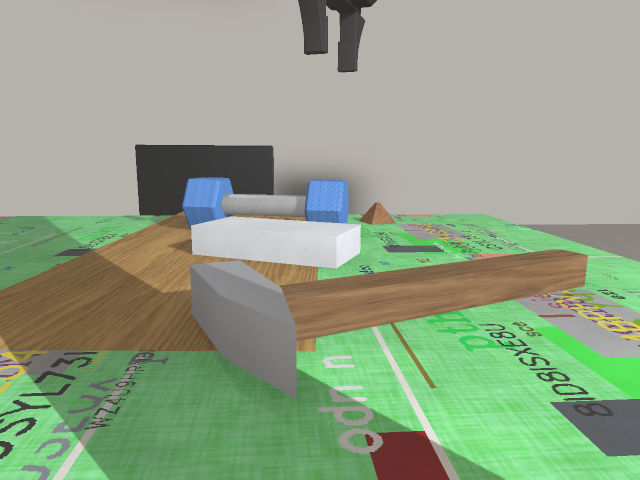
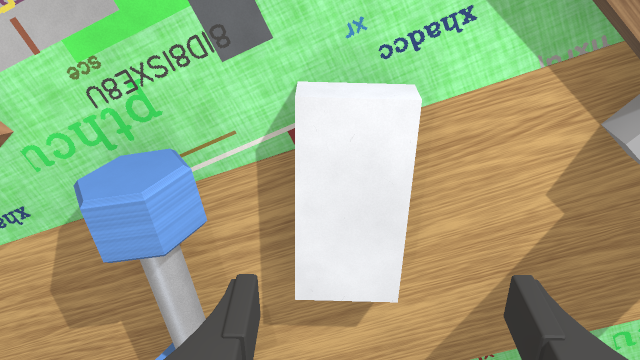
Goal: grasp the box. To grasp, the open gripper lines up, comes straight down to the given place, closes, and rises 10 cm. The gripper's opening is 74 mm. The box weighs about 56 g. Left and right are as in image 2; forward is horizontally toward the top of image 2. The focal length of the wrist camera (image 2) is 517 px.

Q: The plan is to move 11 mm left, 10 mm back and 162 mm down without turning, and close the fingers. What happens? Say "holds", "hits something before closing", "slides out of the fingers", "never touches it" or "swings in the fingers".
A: hits something before closing
